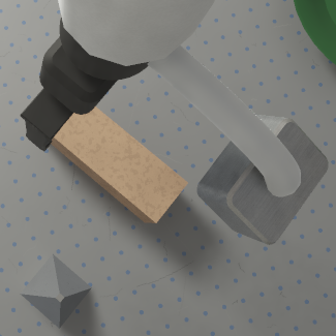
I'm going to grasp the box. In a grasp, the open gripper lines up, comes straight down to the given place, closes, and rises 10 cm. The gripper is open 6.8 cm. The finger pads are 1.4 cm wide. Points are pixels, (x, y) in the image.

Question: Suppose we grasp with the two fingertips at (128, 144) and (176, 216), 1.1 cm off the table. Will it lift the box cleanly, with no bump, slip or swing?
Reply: No.
